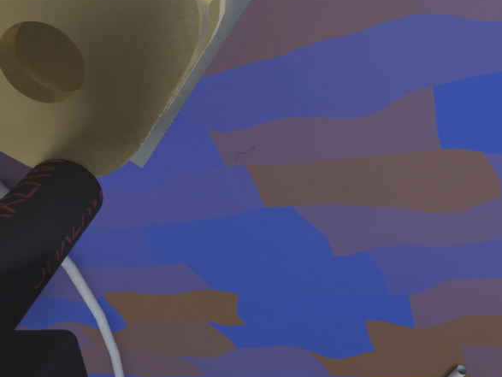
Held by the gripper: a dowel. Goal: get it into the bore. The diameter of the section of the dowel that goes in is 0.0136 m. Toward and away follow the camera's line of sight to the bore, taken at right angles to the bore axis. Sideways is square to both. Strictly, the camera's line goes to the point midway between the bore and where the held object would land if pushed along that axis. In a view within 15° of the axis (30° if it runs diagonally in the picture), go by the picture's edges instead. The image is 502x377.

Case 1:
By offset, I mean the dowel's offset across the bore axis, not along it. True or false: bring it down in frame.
False

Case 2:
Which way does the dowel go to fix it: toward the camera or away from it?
Toward the camera, 16 mm.
